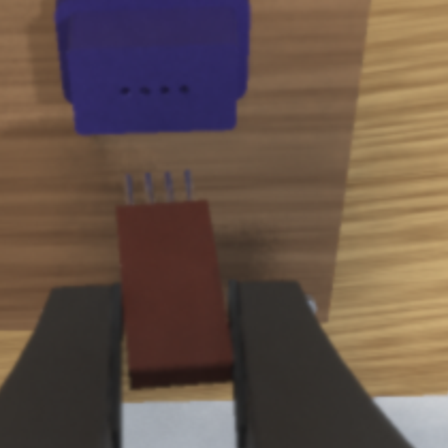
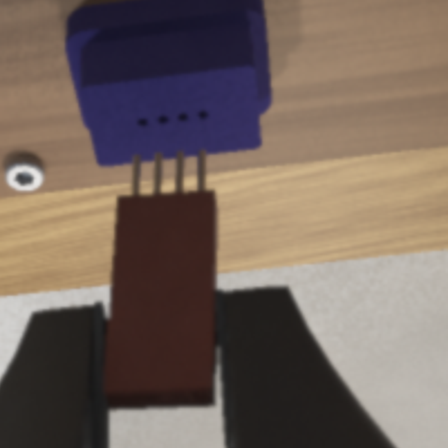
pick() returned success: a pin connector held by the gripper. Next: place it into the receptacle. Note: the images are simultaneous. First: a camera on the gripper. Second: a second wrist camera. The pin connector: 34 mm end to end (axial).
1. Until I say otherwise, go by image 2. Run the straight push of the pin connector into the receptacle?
No. Swing the pin connector's rear end 3° to the right and 3° nearer to the camera, pivoting on its leading end. Move the pin connector 0.6 mm to the right and 4.6 mm further from the camera. Then push it straight in.

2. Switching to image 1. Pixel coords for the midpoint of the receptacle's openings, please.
(154, 91)

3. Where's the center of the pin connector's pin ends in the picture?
(157, 175)

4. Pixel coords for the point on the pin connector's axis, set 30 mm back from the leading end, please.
(178, 352)

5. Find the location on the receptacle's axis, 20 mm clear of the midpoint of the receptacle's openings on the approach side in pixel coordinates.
(155, 197)

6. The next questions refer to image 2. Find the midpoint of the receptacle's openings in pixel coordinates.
(172, 119)

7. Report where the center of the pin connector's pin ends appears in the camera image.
(169, 154)

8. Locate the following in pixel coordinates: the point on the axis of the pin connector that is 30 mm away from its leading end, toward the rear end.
(160, 370)

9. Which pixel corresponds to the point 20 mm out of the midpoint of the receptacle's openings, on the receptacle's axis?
(178, 237)

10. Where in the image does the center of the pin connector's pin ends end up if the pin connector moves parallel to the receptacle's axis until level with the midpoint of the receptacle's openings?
(166, 91)

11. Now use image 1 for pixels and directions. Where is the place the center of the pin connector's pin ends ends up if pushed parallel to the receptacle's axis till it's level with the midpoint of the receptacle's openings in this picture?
(156, 118)

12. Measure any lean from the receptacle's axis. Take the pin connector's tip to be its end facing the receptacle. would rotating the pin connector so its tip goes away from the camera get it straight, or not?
no

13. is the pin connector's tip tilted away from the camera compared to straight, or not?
yes
